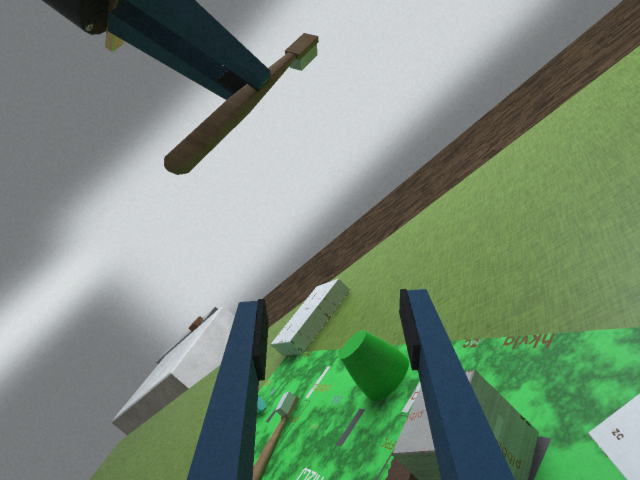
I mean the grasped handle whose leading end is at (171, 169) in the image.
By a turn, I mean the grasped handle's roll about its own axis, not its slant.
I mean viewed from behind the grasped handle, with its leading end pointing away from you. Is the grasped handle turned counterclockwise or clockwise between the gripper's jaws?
Clockwise
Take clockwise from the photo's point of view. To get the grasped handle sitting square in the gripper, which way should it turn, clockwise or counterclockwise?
Clockwise
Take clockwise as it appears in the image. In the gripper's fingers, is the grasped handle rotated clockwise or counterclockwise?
Counterclockwise
